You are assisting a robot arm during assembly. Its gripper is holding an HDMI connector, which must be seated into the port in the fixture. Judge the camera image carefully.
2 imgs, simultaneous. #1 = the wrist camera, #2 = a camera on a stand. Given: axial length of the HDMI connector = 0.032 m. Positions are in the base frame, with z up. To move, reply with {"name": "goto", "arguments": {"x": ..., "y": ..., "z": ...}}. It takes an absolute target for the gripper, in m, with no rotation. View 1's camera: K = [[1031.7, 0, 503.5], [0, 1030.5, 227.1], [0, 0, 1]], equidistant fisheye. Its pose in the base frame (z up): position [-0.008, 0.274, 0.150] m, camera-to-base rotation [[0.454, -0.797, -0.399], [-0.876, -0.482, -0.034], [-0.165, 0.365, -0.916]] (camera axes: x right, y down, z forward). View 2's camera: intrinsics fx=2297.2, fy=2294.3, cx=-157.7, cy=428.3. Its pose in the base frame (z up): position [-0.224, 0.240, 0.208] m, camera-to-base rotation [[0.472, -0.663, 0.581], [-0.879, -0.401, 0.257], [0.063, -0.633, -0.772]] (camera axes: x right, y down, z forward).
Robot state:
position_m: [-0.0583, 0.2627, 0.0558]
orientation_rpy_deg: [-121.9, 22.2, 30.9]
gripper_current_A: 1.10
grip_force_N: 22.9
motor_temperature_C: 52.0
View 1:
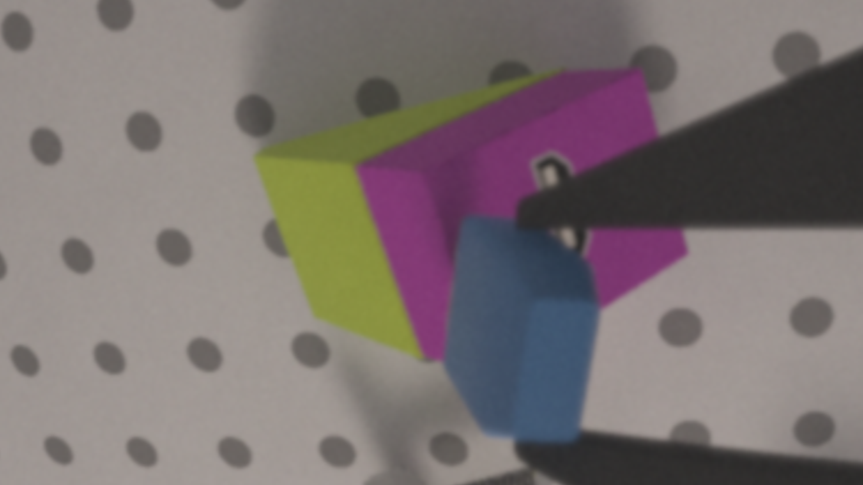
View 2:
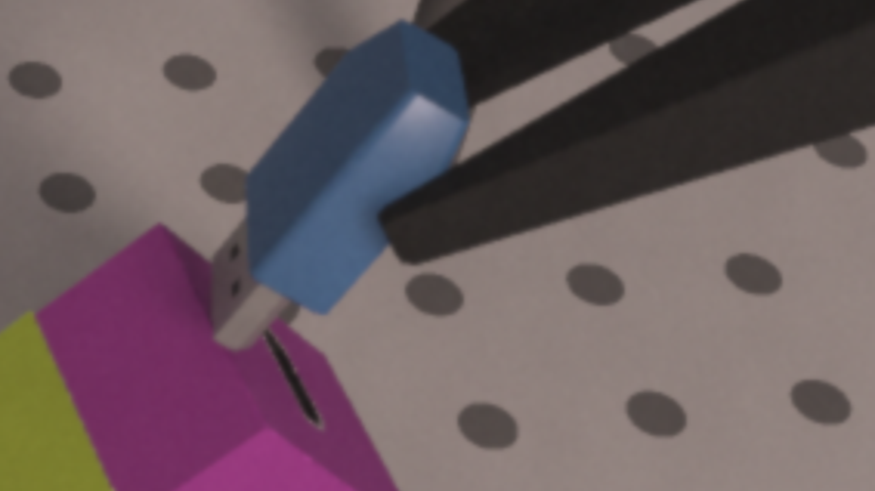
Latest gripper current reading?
1.10 A

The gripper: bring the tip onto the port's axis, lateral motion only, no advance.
{"name": "goto", "arguments": {"x": -0.0494, "y": 0.2551, "z": 0.0432}}
